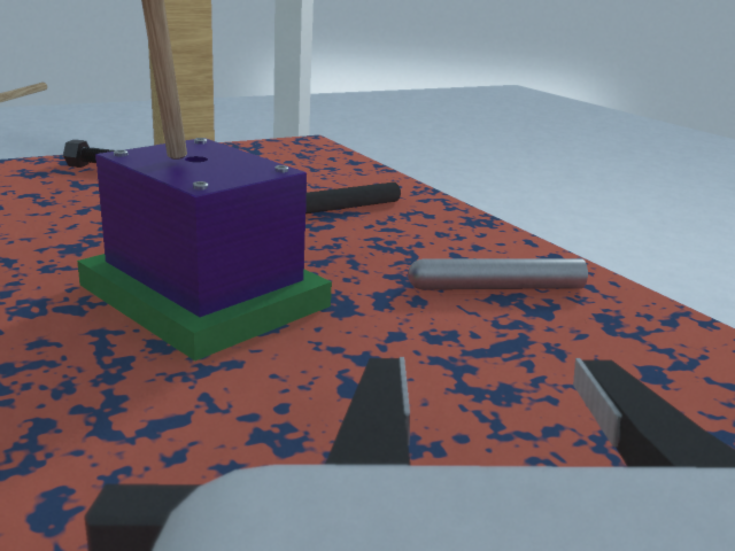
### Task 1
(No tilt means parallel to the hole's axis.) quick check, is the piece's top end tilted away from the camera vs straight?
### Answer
no
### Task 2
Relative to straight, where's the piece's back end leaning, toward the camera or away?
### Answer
It's leaning toward the camera.
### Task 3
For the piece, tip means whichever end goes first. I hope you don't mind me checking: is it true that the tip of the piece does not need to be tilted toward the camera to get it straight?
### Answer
No
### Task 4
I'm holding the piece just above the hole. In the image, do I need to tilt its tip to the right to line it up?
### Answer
No
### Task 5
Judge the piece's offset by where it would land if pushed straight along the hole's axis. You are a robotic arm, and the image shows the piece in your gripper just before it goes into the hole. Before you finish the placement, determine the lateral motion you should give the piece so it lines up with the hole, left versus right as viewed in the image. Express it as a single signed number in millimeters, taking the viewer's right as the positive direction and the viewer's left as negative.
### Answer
+6 mm
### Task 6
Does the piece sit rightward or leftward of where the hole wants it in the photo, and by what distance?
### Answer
Leftward, 6 mm
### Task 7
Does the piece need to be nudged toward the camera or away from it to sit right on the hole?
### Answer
Away from it
